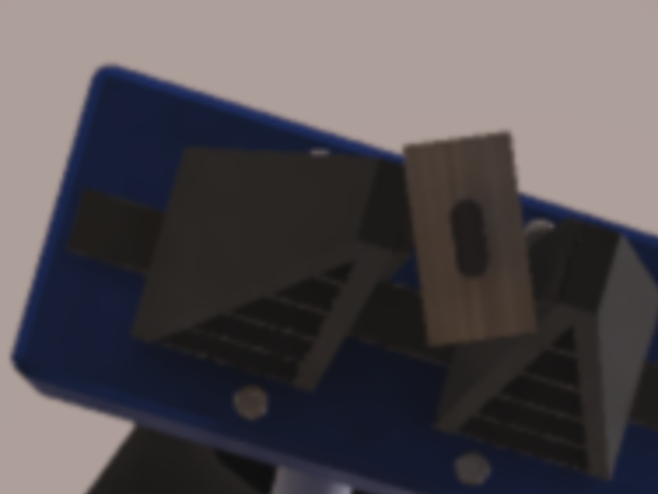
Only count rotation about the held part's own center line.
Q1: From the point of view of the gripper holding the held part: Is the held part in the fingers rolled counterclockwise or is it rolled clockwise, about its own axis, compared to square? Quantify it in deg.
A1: clockwise, 25°
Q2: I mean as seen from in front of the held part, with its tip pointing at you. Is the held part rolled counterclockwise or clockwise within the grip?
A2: counterclockwise
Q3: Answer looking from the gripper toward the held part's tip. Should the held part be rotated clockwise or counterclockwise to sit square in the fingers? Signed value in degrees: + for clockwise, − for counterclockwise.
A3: -25
